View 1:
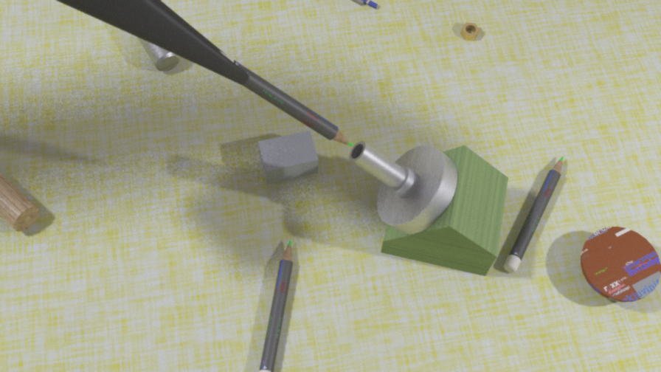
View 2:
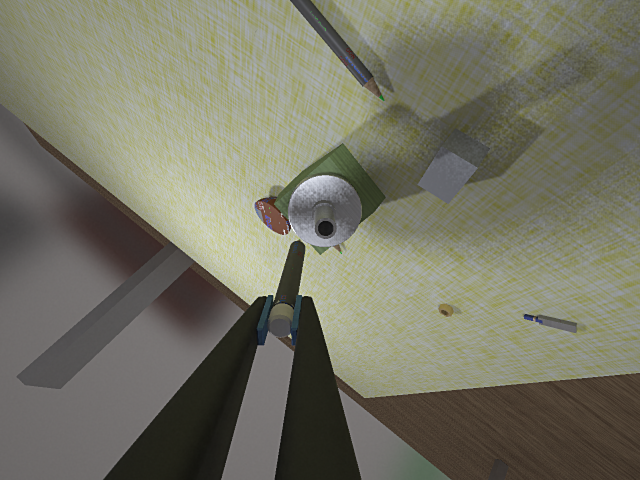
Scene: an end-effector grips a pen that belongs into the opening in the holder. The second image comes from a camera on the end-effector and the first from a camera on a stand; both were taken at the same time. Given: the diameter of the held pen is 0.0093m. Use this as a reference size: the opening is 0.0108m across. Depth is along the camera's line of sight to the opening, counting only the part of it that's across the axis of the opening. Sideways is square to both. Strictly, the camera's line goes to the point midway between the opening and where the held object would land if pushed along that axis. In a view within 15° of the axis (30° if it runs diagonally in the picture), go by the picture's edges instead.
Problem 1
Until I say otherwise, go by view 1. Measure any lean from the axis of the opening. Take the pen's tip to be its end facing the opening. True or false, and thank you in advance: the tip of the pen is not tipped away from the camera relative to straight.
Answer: False
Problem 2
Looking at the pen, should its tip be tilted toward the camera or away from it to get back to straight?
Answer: toward
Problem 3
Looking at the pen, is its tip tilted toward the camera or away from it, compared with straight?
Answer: away
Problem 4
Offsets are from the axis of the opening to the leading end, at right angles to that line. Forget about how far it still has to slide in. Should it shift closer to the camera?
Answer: No
